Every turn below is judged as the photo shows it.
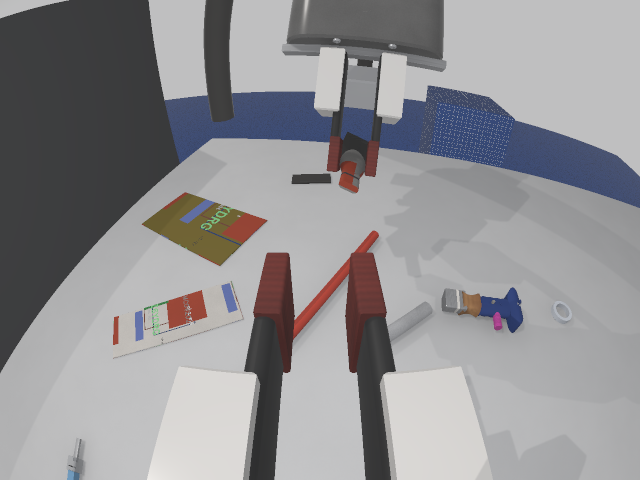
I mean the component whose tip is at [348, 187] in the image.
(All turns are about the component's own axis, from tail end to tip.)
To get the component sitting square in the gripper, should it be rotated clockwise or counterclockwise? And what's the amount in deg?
19.7° counterclockwise
